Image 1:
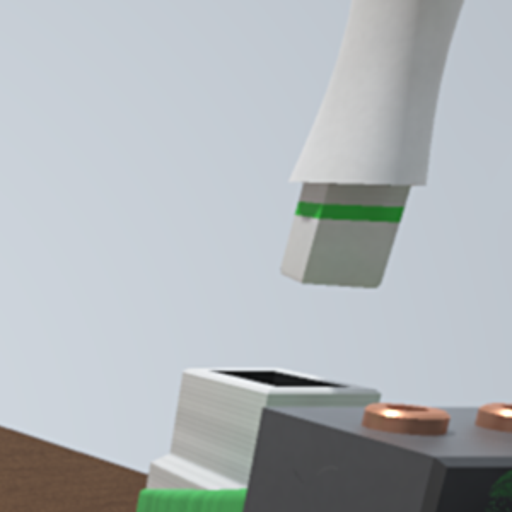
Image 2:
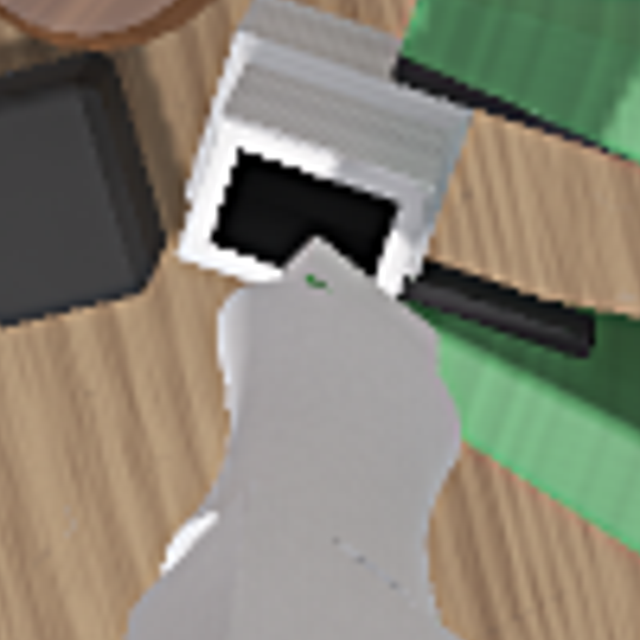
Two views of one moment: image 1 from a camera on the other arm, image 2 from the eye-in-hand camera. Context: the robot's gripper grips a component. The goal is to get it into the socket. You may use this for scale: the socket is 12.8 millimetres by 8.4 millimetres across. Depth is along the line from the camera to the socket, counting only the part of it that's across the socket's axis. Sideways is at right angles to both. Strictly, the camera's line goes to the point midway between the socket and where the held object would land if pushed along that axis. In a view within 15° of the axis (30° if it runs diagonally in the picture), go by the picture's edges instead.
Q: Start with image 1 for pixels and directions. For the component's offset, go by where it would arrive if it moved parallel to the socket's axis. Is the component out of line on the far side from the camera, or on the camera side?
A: On the camera side, 3.9 mm.

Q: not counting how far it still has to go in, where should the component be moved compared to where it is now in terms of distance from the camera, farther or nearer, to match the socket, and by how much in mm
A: farther, 3.9 mm

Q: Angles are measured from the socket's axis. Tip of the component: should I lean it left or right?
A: Right.

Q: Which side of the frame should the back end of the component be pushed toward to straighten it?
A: Left

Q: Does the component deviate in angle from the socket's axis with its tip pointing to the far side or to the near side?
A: far side

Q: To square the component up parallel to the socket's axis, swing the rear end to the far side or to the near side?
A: far side

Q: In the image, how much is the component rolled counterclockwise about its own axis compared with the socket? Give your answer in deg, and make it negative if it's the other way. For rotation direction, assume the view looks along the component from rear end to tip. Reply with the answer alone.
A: -23
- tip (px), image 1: (326, 281)
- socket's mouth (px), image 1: (275, 378)
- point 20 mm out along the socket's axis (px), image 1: (309, 199)
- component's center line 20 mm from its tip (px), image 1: (384, 78)
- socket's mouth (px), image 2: (303, 223)
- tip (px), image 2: (346, 314)
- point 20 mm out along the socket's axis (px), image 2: (258, 352)
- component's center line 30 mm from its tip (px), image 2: (321, 555)
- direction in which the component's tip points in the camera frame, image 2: [0.06, -0.23, 0.97]
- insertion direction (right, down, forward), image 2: [0.14, -0.24, 0.96]
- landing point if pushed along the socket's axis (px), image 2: (366, 243)
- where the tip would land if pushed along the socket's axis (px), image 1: (305, 385)
